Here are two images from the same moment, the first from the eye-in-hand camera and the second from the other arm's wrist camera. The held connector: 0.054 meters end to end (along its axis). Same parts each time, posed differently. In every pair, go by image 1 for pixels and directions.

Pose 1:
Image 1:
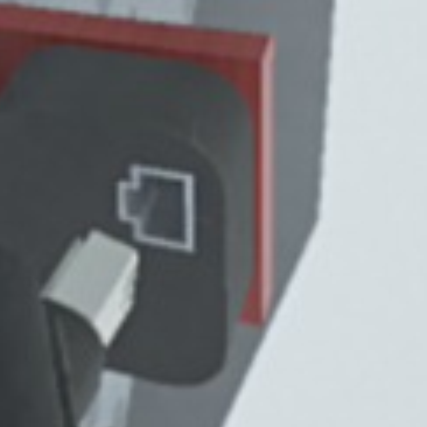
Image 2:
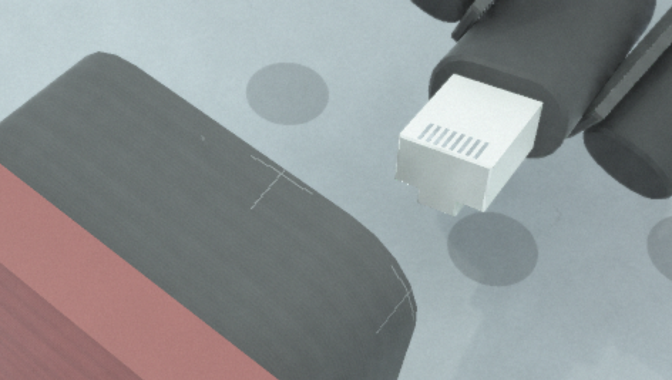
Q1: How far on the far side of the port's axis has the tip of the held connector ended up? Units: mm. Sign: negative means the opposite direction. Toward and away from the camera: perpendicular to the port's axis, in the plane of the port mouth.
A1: -2.8
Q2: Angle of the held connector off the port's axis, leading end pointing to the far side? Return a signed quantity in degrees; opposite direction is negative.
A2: -10.3
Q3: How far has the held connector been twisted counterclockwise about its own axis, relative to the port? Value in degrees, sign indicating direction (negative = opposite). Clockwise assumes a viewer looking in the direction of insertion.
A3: -9.9
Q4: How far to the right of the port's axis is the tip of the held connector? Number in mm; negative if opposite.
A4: -3.3
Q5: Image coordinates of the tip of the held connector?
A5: (112, 266)
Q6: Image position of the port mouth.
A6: (162, 208)

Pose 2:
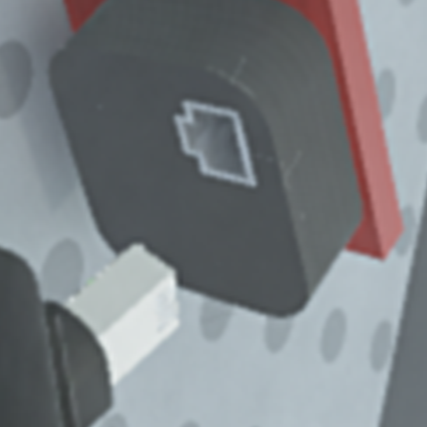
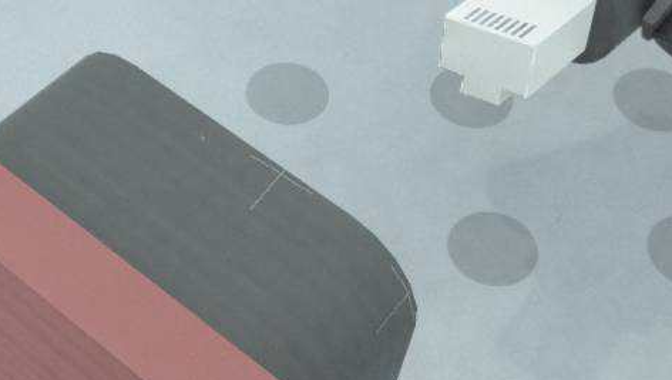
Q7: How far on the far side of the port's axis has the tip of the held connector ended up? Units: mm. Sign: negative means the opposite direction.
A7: -4.2
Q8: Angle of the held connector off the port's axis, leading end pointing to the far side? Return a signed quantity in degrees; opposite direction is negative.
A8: -8.0
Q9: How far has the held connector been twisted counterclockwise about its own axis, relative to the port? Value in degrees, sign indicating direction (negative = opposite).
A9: -12.8
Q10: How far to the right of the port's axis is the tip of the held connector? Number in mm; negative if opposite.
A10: 5.0
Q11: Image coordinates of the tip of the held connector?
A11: (158, 283)
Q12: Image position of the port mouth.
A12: (219, 143)

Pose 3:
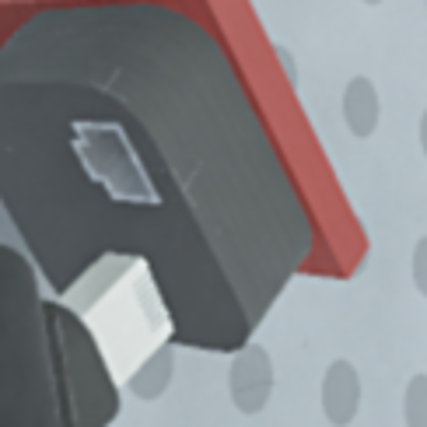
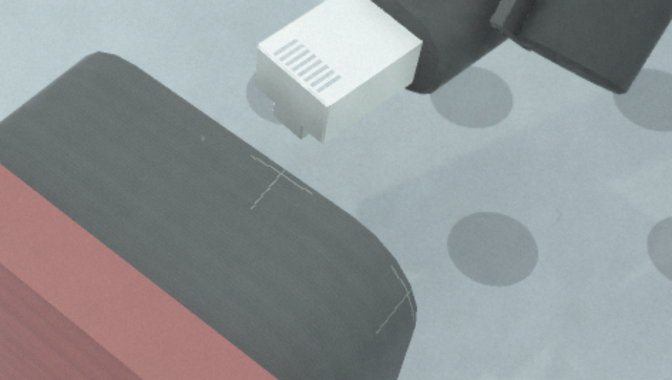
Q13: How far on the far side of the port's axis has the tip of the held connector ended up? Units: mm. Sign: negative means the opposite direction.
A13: 4.3
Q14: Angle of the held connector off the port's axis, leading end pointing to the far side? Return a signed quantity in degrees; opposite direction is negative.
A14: 4.4
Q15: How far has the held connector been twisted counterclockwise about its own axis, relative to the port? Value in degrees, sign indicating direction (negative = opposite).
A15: 0.9
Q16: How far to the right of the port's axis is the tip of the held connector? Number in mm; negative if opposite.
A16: 13.3
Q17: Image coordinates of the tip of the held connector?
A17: (140, 290)
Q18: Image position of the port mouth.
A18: (116, 162)

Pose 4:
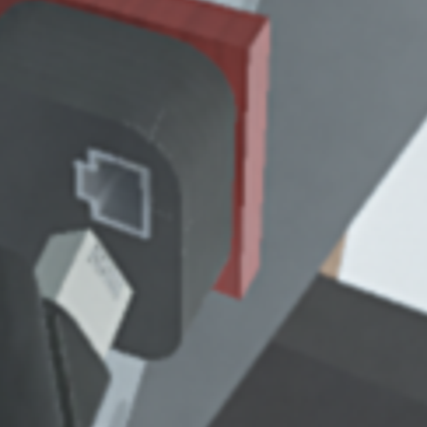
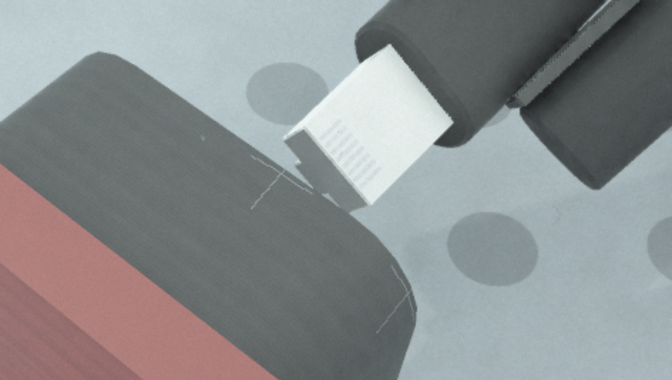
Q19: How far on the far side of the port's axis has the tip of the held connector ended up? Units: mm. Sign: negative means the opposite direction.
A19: 5.1
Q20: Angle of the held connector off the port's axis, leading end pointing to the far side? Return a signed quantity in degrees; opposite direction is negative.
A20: 4.5
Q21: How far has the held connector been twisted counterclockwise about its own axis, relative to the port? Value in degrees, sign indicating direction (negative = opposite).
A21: 30.7
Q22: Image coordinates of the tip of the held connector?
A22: (91, 262)
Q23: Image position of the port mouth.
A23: (119, 193)
